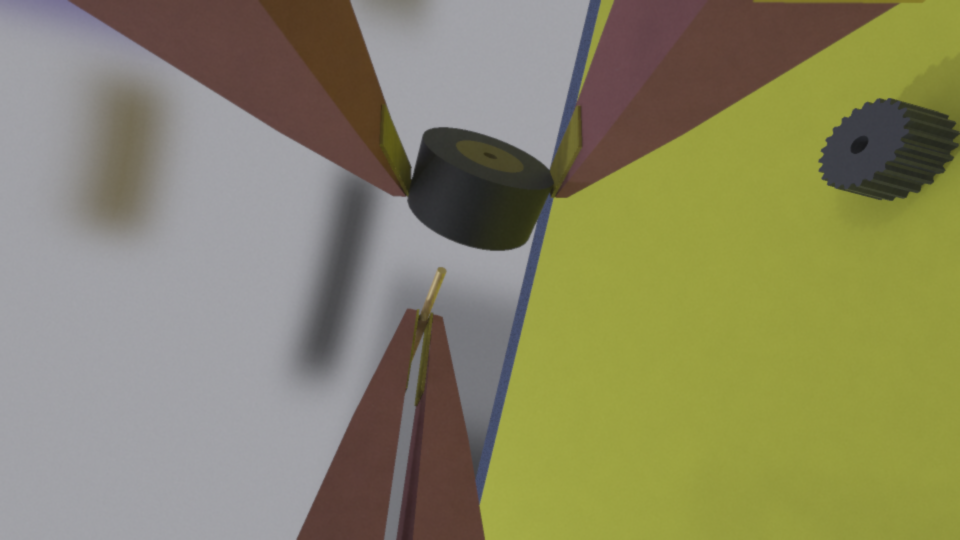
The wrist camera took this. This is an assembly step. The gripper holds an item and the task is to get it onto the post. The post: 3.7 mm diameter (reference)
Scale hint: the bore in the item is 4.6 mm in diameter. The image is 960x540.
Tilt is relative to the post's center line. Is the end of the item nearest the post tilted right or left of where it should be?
right
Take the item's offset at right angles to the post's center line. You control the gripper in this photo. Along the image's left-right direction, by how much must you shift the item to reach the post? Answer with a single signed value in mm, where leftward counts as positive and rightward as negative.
+2 mm
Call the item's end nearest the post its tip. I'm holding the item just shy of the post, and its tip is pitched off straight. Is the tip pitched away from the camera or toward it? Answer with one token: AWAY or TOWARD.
TOWARD
